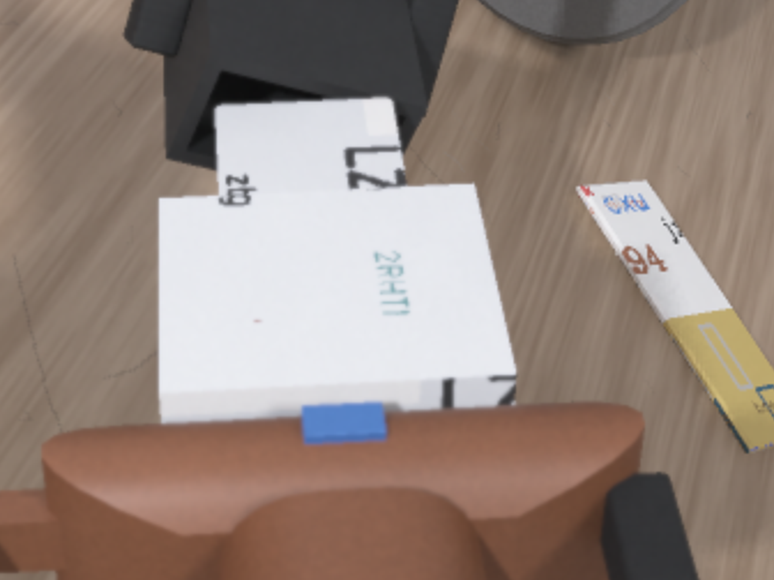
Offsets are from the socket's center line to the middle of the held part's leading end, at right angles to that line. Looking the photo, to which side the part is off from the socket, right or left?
Right
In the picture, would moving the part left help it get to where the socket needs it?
Yes
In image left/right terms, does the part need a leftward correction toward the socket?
Yes
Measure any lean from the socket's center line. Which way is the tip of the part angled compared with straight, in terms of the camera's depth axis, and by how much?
Away from the camera, 3.1°
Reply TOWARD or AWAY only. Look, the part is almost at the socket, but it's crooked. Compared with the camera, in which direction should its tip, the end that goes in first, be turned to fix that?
TOWARD
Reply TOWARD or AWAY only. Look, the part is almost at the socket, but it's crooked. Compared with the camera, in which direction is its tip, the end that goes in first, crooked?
AWAY
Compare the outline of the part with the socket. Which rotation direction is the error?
Counterclockwise
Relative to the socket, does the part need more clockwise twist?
Yes.
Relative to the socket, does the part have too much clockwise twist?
No.
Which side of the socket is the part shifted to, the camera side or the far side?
The camera side, 1.9 mm.
